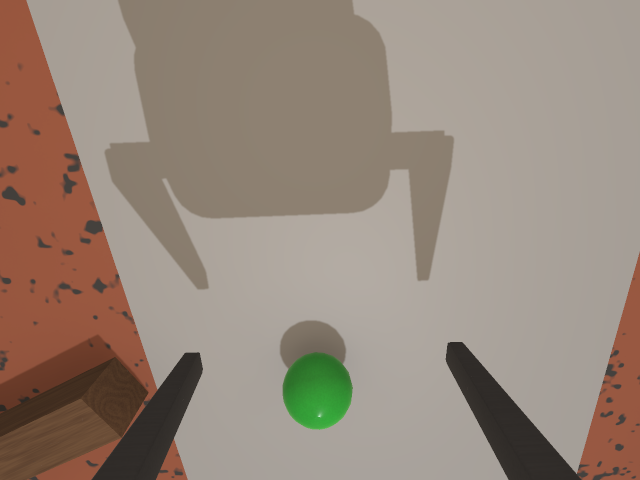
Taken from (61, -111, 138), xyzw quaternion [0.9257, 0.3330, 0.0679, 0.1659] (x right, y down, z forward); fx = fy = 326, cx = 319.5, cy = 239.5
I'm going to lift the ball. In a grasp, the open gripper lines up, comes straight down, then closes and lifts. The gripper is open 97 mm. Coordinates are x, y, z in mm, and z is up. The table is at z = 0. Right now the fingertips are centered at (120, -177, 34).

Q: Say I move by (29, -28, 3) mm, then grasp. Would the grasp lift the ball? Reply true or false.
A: false

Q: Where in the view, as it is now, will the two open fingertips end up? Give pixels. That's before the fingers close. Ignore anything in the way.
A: (221, 440) and (446, 431)

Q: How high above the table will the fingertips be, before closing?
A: 36 mm

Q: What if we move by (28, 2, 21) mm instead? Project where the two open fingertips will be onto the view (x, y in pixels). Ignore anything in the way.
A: (253, 440) and (527, 429)

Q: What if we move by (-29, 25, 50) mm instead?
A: (71, 381) and (532, 363)

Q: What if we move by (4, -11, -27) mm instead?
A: (213, 340) and (414, 332)

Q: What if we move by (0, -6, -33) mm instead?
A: (216, 322) and (412, 314)

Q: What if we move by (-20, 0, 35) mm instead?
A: (101, 412) and (446, 398)

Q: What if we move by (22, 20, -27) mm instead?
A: (281, 317) and (486, 309)

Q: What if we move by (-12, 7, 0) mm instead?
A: (184, 334) and (438, 324)
